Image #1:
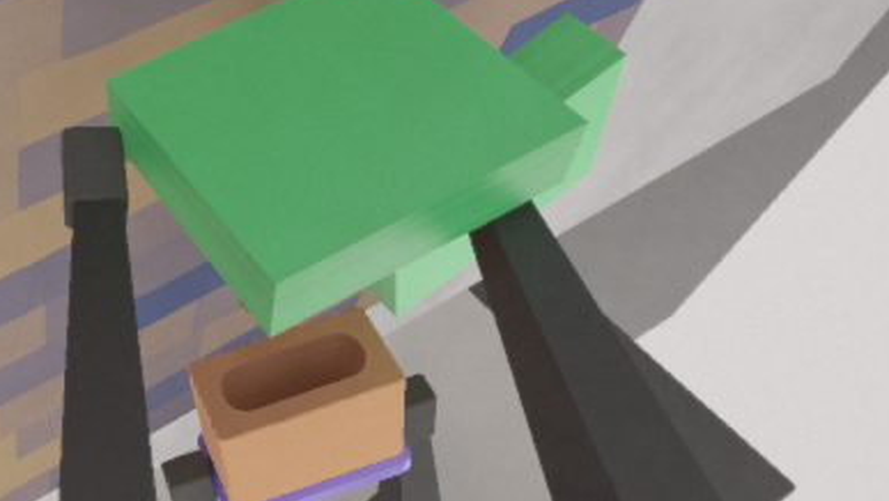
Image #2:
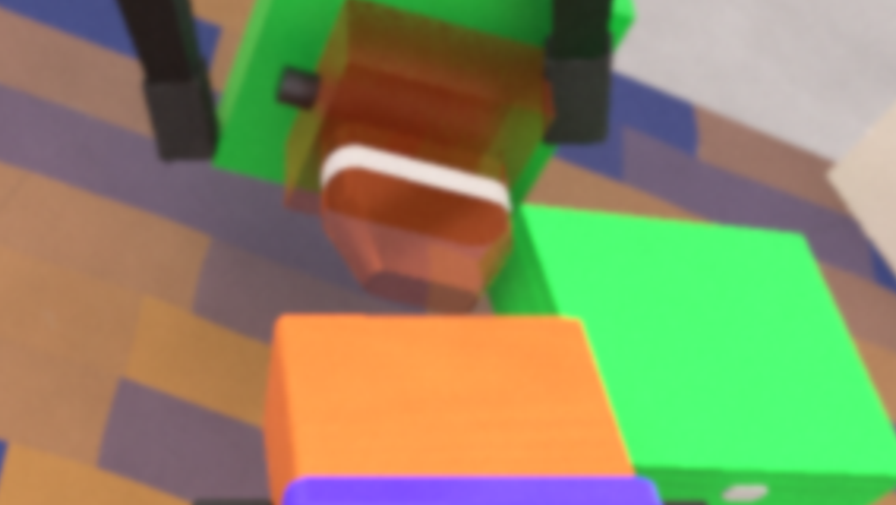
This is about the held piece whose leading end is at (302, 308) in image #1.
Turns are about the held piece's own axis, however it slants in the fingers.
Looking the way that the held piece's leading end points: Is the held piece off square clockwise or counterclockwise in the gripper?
counterclockwise
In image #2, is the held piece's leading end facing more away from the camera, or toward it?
toward
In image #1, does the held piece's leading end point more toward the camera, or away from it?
away
